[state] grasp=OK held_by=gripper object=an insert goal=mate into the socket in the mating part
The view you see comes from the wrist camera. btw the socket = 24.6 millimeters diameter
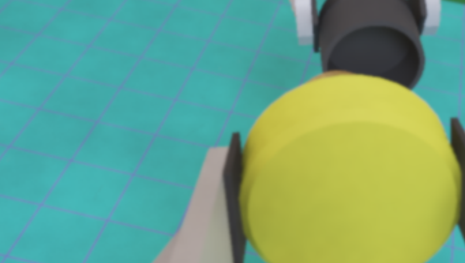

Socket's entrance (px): (373, 65)
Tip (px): (335, 106)
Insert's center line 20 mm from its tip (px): (342, 149)
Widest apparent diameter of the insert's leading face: 80 px
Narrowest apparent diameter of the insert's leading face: 69 px
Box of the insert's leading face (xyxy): [295, 71, 375, 140]
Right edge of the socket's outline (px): (419, 57)
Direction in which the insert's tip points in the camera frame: [-0.07, -0.51, 0.86]
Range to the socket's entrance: 20.1 cm
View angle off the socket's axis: 35°
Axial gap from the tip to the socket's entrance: 11.6 mm
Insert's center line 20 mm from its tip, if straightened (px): (342, 158)
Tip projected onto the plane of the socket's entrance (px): (332, 80)
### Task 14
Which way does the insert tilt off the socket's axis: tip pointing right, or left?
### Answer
Left
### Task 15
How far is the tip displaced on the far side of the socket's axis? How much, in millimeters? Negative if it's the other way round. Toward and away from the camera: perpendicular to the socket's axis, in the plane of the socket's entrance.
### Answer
2.6
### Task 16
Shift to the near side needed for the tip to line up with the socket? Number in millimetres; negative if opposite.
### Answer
2.6
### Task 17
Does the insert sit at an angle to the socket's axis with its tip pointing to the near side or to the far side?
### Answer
Far side
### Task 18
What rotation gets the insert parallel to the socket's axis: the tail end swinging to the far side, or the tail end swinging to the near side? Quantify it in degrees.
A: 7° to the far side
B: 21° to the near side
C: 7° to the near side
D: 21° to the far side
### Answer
A
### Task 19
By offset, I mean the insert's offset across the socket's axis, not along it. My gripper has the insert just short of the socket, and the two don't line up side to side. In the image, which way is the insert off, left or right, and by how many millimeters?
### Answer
Left, 11.5 mm
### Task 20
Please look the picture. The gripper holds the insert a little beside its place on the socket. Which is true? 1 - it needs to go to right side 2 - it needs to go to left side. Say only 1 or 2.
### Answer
1
